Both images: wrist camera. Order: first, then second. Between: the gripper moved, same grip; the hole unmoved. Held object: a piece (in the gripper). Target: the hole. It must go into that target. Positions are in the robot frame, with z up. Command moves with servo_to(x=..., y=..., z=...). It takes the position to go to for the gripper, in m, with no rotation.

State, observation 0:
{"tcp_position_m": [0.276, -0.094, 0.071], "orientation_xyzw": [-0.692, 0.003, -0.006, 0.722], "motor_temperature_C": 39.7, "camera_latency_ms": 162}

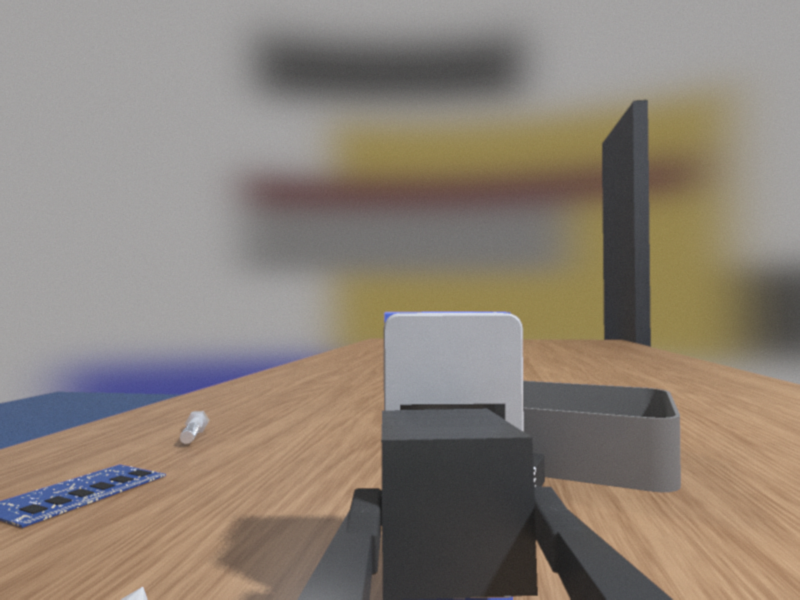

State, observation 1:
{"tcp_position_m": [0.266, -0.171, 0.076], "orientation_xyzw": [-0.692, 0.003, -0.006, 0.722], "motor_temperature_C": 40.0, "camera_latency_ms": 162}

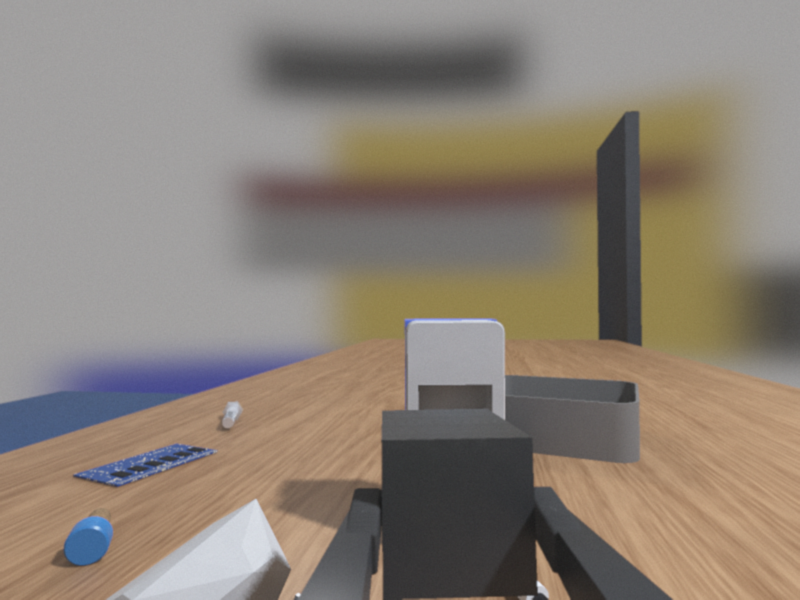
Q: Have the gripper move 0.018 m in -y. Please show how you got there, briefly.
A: Now at [0.266, -0.171, 0.076]
Move by [0.000, -0.018, 0.000]
x: 0.266 + 0.000 = 0.266
y: -0.171 - 0.018 = -0.189
z: 0.076 + 0.000 = 0.076
So: servo_to(x=0.266, y=-0.189, z=0.076)

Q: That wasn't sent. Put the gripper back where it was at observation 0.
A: servo_to(x=0.276, y=-0.094, z=0.071)
